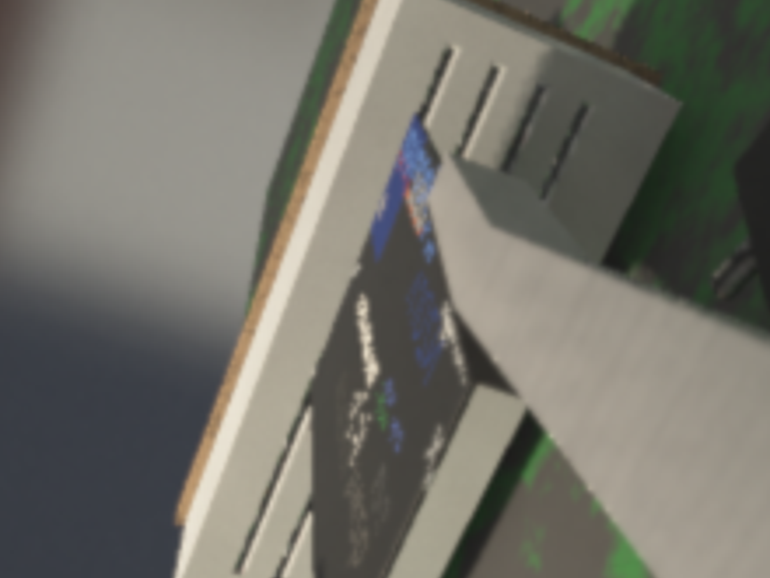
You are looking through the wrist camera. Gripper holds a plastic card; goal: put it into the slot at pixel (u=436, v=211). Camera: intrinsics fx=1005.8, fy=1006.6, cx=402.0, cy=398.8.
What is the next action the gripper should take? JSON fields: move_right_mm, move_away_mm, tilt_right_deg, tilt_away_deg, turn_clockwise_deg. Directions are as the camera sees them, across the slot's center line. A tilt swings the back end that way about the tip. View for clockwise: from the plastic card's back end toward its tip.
{"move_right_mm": 15.3, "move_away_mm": -2.0, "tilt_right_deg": 0, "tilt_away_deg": 0, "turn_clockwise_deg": 1}
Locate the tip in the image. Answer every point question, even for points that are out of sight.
(361, 256)
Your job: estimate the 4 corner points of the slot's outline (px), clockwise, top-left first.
(492, 72), (498, 75), (387, 335), (380, 333)
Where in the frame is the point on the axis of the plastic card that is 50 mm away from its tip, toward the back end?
(380, 381)
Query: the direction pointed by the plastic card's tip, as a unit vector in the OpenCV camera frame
[-0.09, -0.46, 0.88]
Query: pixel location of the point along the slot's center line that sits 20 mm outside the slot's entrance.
(450, 246)
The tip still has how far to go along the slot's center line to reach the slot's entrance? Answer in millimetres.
7.5 mm
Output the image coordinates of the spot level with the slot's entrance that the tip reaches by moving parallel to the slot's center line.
(359, 243)
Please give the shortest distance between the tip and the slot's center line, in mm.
15.4 mm
